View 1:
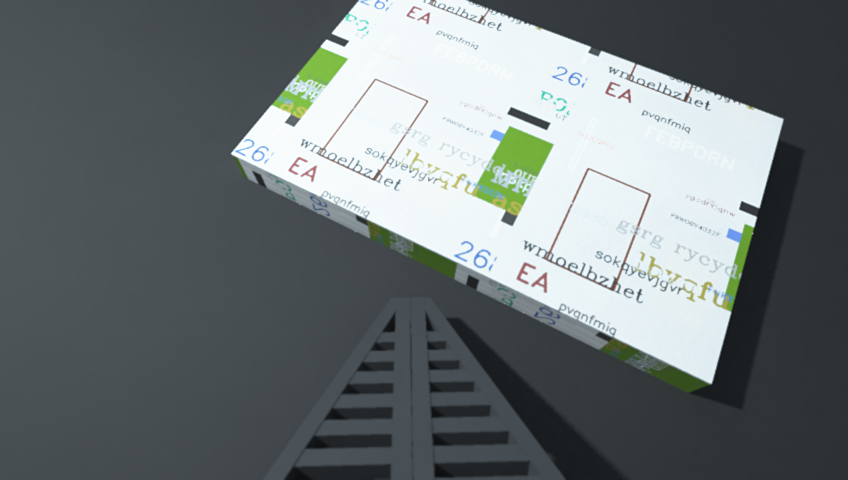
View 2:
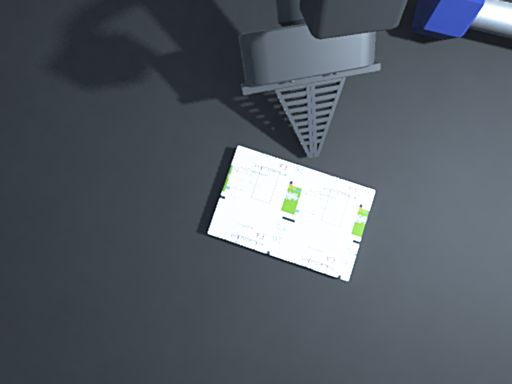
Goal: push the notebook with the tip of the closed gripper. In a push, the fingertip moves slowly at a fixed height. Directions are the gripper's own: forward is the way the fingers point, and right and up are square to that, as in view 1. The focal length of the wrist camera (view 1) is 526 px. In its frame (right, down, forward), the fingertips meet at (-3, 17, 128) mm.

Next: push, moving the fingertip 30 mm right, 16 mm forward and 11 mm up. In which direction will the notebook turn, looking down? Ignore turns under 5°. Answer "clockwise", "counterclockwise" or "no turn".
counterclockwise

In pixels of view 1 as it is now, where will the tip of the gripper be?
(525, 234)

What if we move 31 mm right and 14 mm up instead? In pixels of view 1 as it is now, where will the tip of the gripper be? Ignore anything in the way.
(543, 257)

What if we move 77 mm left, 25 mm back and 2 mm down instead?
(24, 398)
